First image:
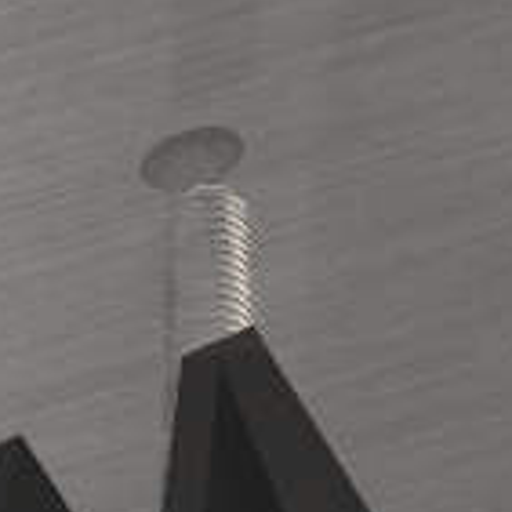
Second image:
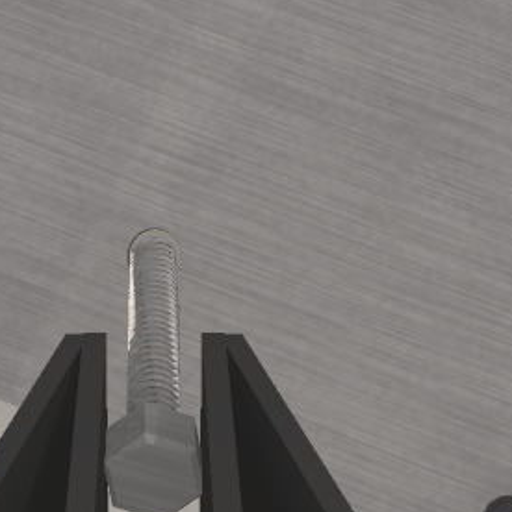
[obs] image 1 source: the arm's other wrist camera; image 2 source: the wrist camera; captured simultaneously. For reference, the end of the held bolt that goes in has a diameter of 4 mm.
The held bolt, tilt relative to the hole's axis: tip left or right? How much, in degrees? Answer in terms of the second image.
left, 0.7°
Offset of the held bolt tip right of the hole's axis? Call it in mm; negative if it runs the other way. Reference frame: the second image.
0
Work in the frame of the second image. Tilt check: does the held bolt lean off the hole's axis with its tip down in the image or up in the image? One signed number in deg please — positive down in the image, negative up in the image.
-31.1
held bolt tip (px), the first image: [211, 220]
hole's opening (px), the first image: [192, 159]
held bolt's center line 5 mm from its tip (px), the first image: [211, 284]
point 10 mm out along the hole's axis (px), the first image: [254, 360]
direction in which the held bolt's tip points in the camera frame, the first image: [0.00, -0.30, 0.95]
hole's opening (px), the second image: [154, 255]
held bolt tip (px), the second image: [153, 255]
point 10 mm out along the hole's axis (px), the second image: [152, 256]
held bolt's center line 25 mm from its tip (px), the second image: [153, 449]
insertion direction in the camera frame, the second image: [0.01, 0.23, 0.97]
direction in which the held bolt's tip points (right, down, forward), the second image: [0.00, -0.30, 0.95]
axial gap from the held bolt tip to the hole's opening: 3 mm
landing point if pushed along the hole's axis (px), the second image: [154, 255]
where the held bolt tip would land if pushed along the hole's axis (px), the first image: [192, 159]
